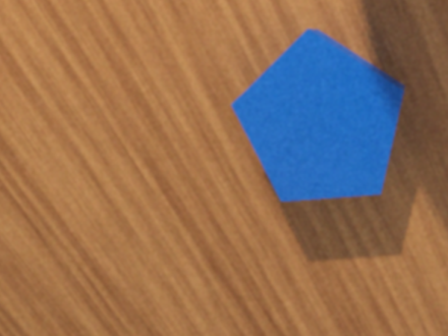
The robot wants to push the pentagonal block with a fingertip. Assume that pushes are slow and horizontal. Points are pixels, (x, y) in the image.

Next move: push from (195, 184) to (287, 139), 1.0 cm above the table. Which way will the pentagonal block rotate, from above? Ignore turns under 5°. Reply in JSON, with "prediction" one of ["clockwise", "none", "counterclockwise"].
{"prediction": "none"}
